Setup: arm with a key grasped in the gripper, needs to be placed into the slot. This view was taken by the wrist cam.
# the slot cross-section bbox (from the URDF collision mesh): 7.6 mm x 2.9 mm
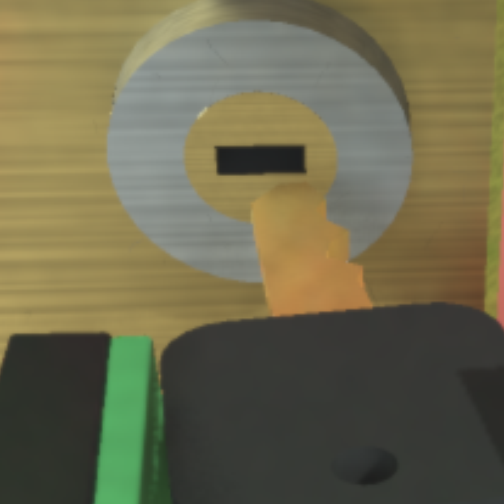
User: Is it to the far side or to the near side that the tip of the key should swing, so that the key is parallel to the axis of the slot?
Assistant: Near side

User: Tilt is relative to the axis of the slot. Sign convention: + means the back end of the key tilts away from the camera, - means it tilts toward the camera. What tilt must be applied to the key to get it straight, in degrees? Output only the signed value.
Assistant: +8

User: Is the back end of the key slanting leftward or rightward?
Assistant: It slants rightward.

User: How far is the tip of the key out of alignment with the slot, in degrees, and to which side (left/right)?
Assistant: 6 degrees, left

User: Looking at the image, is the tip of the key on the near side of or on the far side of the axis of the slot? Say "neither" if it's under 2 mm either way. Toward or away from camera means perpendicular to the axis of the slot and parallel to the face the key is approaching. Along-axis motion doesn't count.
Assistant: Near side

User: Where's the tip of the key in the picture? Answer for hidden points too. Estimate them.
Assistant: [293, 196]

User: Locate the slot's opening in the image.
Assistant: [260, 159]

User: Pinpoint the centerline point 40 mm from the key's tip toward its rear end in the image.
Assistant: [365, 489]

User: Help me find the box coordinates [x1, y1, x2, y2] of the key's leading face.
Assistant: [279, 181, 307, 211]

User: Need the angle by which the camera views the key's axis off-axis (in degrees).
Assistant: 26°

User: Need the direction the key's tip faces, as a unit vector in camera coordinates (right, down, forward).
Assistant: [-0.18, -0.58, 0.80]

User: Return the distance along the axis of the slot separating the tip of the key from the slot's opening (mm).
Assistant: 10.8 mm

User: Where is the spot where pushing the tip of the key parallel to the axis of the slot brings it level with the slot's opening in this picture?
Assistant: [294, 125]

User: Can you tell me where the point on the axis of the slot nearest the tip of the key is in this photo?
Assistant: [257, 232]
